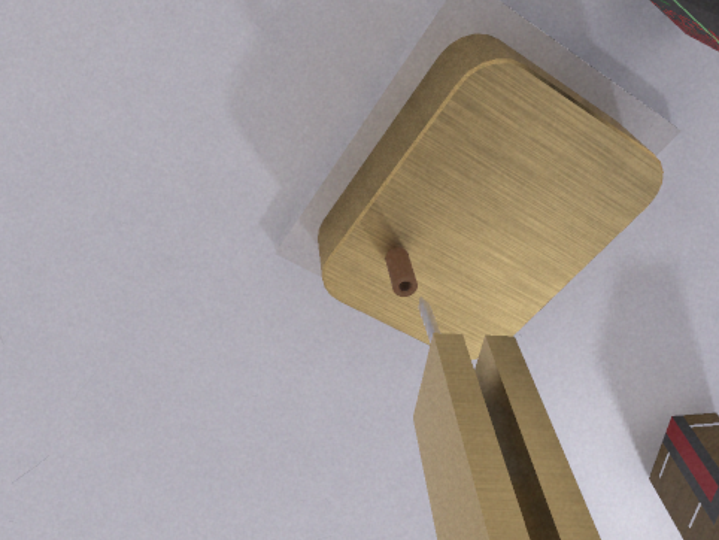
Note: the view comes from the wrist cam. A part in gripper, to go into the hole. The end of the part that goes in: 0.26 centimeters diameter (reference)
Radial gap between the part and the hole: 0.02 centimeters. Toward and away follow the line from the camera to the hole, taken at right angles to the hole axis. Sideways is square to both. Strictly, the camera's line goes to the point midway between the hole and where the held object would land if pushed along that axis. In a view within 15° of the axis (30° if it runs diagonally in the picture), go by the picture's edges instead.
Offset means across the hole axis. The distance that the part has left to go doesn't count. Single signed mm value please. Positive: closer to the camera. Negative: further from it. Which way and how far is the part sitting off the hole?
4.8
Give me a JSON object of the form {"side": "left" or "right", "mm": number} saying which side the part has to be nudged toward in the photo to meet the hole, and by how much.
{"side": "left", "mm": 2.7}
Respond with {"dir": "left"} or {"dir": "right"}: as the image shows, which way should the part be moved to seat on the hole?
{"dir": "left"}
